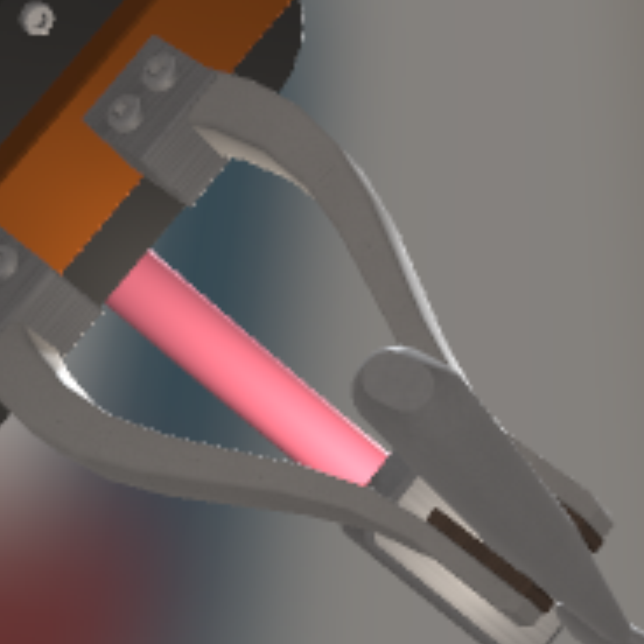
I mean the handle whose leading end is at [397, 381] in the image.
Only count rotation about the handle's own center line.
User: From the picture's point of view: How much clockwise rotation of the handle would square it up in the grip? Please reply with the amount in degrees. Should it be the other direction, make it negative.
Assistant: 10

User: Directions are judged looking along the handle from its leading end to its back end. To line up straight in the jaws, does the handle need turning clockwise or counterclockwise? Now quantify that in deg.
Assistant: 10 degrees clockwise

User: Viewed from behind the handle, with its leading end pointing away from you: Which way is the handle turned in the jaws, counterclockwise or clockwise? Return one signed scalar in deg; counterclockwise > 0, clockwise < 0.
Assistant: -10
